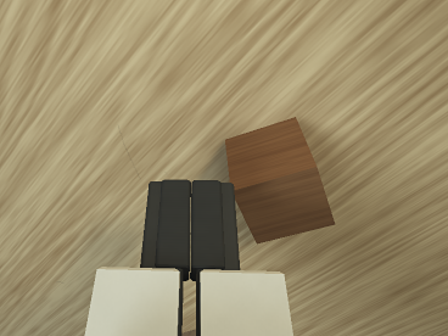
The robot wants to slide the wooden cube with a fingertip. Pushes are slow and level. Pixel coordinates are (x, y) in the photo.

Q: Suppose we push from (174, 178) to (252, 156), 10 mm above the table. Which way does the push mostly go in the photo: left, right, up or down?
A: right

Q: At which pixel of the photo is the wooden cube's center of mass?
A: (276, 179)

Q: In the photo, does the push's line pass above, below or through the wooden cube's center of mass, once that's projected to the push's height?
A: Above it

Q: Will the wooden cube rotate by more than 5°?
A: Yes.
